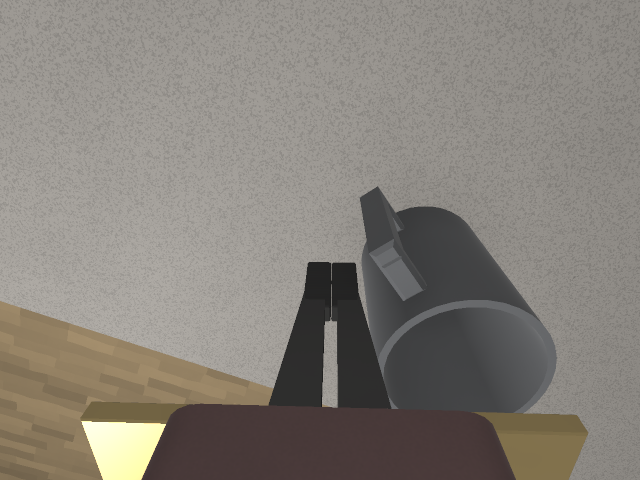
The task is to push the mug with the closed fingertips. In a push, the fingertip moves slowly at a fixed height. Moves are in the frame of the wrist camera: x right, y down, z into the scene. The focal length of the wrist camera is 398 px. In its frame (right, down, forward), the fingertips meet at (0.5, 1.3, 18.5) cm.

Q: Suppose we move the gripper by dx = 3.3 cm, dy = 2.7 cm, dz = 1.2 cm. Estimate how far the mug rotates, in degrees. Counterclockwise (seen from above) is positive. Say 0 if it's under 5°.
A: 16

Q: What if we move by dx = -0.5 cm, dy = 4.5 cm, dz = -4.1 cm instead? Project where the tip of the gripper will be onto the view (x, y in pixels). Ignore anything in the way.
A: (321, 400)

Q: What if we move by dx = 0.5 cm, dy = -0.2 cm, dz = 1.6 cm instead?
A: (340, 262)

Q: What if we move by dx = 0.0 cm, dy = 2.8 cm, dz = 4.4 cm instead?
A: (329, 311)

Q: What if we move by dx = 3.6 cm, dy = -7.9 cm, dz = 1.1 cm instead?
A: (404, 107)
